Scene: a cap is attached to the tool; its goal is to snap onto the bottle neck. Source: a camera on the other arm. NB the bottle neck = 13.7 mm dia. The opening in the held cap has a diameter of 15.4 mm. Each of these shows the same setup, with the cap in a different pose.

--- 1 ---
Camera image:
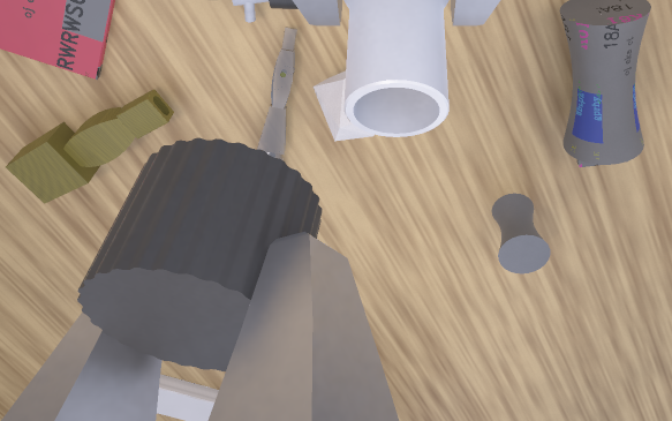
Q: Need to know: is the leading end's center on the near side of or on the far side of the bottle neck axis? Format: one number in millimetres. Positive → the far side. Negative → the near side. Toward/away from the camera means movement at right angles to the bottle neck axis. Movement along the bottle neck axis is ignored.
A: -1.2
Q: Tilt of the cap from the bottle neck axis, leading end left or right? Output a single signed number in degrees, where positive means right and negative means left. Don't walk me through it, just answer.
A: 8
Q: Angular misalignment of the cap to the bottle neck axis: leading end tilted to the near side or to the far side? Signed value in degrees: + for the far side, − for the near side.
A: 11
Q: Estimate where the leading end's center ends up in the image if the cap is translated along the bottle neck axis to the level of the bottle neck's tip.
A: (249, 95)
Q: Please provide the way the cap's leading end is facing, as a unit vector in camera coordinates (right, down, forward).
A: [0.11, -0.67, 0.73]

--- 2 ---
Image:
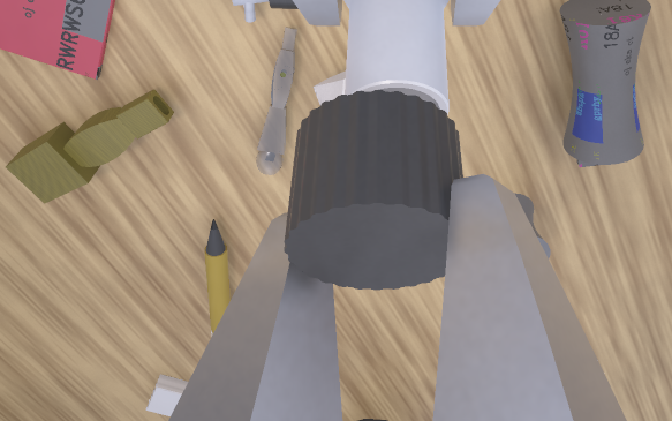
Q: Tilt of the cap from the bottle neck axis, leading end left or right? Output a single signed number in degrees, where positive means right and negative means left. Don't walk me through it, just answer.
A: -1
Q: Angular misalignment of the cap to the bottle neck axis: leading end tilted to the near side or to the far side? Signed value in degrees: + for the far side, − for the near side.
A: 7
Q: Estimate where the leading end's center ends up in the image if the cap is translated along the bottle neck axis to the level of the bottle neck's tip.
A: (378, 111)
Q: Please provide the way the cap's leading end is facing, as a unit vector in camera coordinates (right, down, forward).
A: [-0.01, -0.74, 0.67]

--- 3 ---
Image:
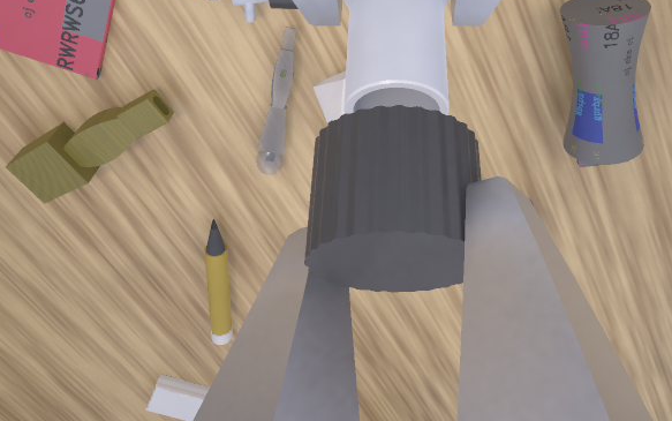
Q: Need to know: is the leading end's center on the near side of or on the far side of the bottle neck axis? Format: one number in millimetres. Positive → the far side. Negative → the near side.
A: 0.0
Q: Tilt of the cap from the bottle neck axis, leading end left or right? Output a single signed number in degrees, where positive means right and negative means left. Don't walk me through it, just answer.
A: 0
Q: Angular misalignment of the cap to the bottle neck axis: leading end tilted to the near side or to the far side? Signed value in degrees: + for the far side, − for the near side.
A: 0
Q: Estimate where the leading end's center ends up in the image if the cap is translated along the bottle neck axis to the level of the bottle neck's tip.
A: (396, 111)
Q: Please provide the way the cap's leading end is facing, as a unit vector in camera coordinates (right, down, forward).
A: [0.00, -0.82, 0.58]

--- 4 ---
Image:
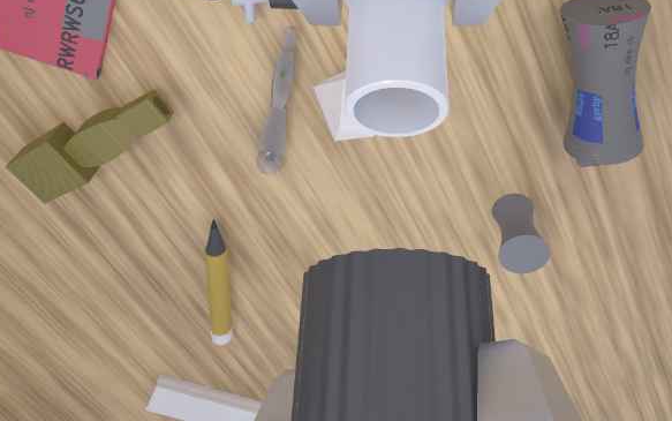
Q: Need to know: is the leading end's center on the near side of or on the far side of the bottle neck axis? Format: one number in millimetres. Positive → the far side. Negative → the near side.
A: 0.0
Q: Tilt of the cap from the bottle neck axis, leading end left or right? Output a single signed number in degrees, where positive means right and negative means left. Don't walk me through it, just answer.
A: 0
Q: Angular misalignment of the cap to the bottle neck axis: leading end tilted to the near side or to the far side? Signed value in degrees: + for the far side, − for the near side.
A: 0
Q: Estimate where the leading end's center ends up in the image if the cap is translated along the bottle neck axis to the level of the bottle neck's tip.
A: (396, 111)
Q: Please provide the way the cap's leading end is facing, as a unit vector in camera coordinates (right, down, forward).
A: [0.00, -0.81, 0.58]

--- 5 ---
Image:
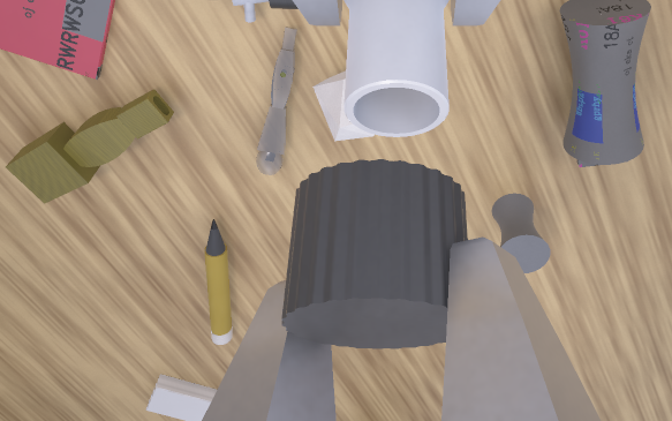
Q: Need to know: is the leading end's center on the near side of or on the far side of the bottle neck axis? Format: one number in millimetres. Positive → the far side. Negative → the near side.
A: 1.3
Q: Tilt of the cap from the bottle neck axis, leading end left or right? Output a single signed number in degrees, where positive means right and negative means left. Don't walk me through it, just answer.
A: 0
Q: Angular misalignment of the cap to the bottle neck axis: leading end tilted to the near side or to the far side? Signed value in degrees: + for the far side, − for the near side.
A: 1
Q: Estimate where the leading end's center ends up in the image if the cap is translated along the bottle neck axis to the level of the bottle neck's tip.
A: (381, 116)
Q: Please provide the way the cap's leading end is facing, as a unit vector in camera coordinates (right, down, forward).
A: [0.01, -0.81, 0.59]

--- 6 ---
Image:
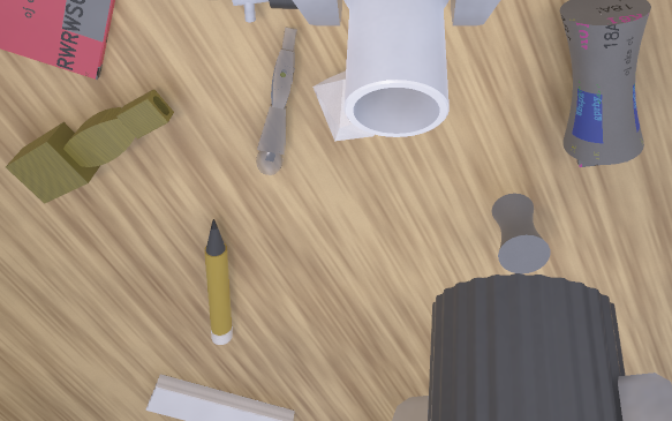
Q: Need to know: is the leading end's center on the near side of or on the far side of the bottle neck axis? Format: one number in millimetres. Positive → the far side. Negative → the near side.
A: 6.0
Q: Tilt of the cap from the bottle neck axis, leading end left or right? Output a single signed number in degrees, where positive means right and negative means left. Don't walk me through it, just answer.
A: 4
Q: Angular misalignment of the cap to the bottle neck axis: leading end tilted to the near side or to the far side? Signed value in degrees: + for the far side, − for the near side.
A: 6
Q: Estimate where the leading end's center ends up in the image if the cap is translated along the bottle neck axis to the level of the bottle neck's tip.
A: (501, 129)
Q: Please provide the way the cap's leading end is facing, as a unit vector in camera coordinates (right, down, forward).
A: [0.08, -0.75, 0.66]

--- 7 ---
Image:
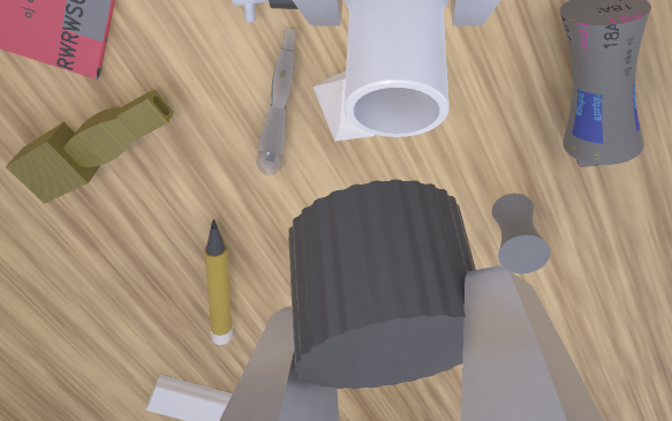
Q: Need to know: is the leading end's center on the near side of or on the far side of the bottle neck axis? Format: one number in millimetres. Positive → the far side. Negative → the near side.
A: 1.5
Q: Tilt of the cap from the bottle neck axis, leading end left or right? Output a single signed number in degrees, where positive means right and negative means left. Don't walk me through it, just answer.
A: -9
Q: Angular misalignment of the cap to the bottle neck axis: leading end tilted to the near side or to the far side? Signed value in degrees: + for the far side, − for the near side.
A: 6
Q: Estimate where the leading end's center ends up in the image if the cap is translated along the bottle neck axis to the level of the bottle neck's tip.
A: (377, 117)
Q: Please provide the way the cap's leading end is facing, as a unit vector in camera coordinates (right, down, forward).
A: [-0.16, -0.74, 0.66]

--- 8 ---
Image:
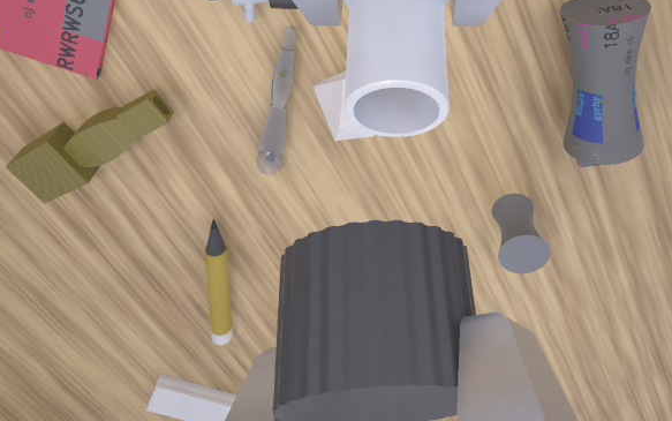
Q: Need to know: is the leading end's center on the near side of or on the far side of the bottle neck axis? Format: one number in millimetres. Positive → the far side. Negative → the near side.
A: -1.3
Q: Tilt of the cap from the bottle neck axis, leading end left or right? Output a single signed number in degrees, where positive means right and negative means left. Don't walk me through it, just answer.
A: -4
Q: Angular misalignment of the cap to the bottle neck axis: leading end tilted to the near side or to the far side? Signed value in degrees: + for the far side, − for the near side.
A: 2
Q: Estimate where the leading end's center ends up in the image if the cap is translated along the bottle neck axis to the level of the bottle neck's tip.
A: (377, 106)
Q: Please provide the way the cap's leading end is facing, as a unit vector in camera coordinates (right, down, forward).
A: [-0.06, -0.79, 0.61]
